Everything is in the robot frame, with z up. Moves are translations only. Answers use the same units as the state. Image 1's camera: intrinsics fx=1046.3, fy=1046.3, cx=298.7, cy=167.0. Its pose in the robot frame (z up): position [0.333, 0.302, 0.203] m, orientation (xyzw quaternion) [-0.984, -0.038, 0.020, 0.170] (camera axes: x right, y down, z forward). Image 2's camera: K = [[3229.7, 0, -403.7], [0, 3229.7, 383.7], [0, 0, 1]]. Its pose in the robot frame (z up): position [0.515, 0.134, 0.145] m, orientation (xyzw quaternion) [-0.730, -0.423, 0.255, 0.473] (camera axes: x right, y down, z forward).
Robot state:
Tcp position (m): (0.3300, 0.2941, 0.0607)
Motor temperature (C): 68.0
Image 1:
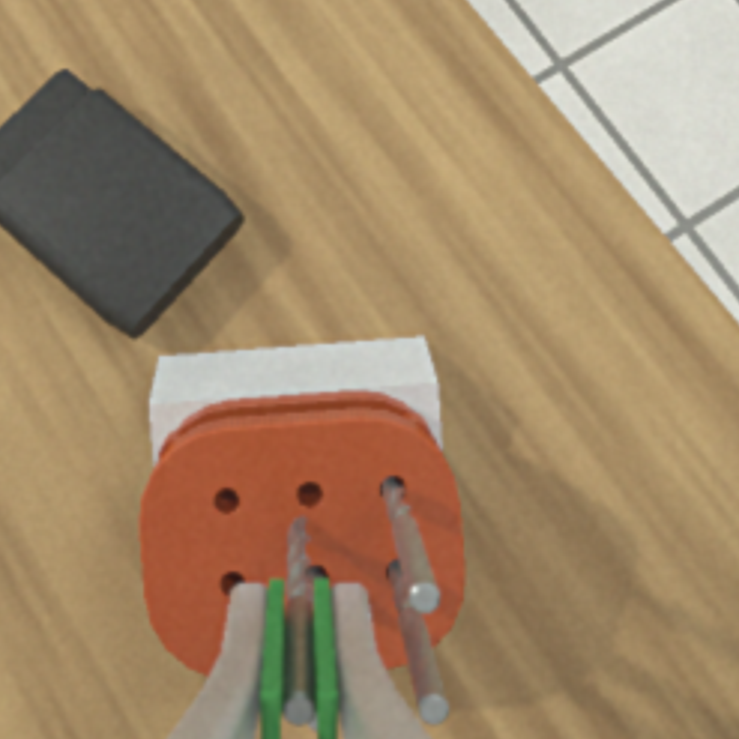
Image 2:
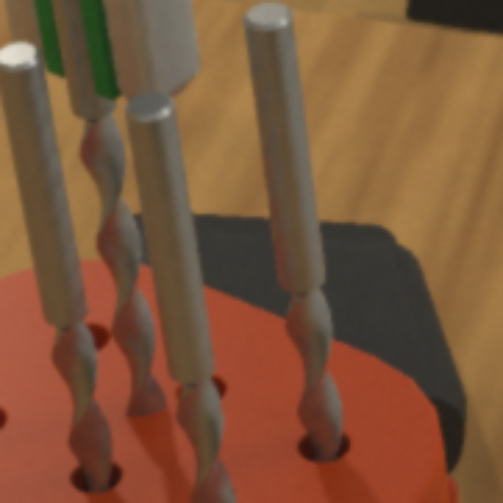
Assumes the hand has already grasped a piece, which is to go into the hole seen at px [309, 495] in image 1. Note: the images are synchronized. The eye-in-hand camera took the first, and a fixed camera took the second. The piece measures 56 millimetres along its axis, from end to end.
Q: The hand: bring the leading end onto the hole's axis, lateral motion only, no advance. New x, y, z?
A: (0.3314, 0.2987, 0.0622)

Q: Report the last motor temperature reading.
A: 68.0 C
